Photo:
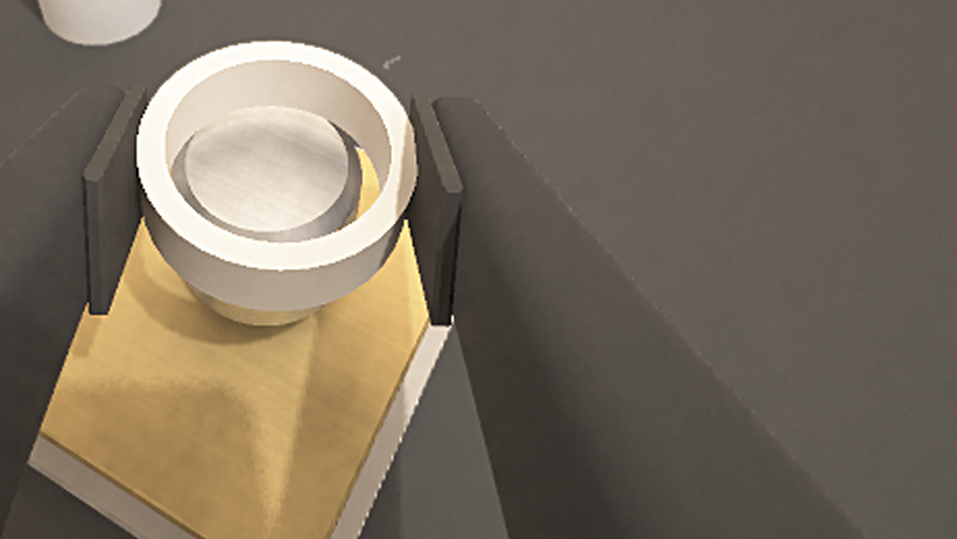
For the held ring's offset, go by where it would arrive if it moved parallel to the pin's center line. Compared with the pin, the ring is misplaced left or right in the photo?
Right
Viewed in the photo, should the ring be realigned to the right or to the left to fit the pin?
Left
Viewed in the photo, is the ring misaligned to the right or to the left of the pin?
Right
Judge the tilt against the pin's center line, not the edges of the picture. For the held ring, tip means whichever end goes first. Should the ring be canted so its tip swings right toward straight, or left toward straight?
Right
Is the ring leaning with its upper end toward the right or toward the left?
Its upper end is leaning toward the right.
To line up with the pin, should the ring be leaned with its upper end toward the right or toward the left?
Its upper end should be leaned toward the left.
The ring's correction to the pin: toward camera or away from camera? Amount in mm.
Away from camera, 6.7 mm.
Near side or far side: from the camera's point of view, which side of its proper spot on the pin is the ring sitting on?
Near side
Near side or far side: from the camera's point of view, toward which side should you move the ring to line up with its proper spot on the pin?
Far side
